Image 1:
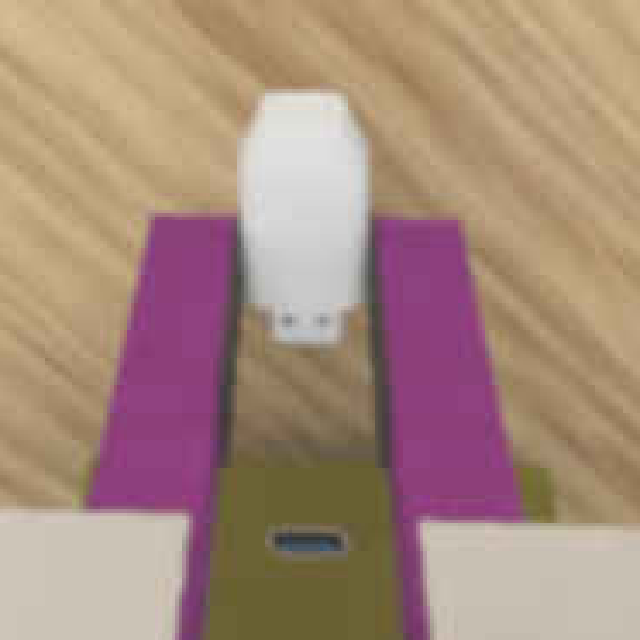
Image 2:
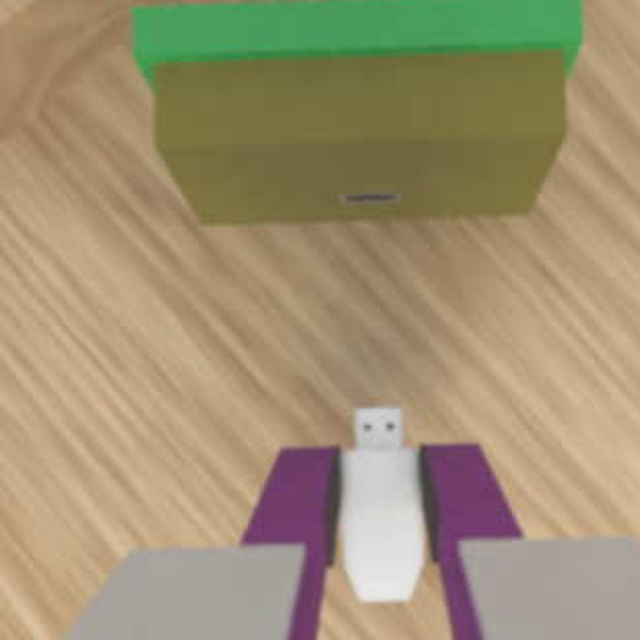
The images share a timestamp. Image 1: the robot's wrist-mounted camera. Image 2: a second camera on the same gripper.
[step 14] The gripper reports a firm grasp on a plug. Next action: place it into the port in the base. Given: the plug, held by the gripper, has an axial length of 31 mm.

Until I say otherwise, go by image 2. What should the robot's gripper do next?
It's lined up and straight, so guide it straight in.
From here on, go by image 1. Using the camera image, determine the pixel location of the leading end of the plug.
(305, 334)
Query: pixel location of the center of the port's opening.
(307, 542)
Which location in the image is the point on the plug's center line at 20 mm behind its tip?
(304, 193)
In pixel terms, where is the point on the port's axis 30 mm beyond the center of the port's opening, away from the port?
(306, 365)
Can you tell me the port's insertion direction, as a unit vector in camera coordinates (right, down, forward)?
[0.05, 0.84, 0.54]
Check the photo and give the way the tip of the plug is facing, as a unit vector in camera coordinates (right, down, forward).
[0.05, 0.84, 0.54]
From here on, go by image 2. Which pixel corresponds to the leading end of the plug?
(378, 407)
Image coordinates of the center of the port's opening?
(370, 197)
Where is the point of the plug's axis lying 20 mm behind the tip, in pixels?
(382, 530)
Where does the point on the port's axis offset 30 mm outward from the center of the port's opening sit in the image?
(376, 378)
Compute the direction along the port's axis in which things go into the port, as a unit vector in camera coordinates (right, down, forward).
[-0.03, -1.00, 0.05]
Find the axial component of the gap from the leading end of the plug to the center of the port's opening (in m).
0.0348
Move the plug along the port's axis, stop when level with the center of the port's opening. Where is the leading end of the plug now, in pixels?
(370, 197)
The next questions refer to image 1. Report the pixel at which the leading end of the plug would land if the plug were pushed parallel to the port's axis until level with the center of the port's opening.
(307, 542)
